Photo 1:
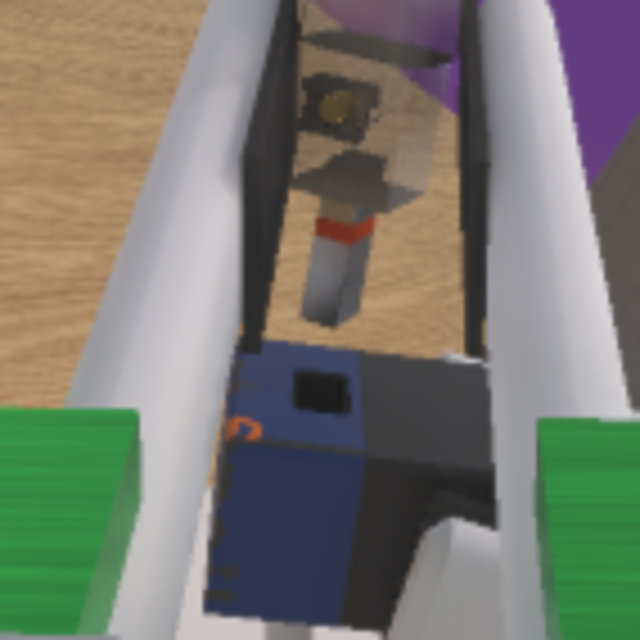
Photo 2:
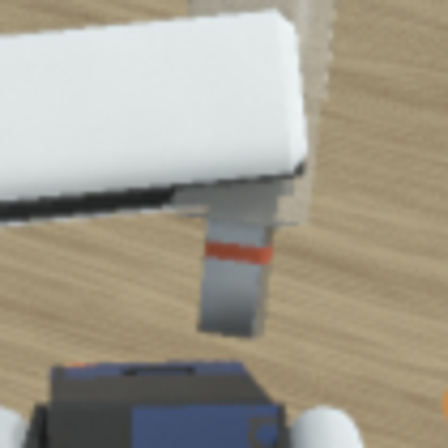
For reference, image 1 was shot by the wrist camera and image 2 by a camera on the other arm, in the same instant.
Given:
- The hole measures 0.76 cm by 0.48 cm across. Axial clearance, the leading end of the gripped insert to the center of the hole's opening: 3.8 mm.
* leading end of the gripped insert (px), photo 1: (329, 316)
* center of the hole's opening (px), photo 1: (321, 391)
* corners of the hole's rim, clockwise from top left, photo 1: (295, 369), (345, 375), (347, 413), (295, 407)
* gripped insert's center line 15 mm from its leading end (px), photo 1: (356, 164)
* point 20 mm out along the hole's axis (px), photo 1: (353, 186)
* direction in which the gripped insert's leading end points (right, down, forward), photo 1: [-0.18, 0.98, 0.05]
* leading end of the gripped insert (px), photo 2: (230, 334)
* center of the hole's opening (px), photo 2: (157, 370)
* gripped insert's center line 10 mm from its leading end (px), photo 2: (239, 243)
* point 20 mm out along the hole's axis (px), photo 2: (154, 187)
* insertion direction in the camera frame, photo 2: [0.01, 1.00, 0.08]
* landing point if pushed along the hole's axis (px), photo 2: (230, 369)
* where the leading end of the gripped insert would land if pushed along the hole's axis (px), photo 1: (323, 353)
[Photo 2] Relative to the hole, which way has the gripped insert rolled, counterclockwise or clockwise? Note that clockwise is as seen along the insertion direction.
clockwise
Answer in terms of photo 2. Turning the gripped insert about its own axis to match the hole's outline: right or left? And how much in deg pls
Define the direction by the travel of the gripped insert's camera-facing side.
23.8° right
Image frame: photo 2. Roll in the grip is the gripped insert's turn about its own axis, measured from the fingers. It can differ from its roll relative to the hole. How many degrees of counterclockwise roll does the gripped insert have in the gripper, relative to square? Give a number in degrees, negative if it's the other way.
-18.8
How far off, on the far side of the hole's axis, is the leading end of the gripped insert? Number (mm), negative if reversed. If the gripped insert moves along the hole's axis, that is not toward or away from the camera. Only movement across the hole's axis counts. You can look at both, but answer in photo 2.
0.3
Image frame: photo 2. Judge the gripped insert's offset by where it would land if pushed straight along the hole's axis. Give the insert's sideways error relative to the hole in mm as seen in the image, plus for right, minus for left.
+8.0 mm
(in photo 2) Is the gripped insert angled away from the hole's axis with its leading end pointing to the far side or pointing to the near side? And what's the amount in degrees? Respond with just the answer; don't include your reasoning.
1.6° to the far side
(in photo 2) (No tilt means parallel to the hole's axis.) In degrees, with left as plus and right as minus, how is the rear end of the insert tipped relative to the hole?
-6.2°
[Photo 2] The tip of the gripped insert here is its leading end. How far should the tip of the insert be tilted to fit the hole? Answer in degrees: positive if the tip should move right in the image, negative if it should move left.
+6.2°
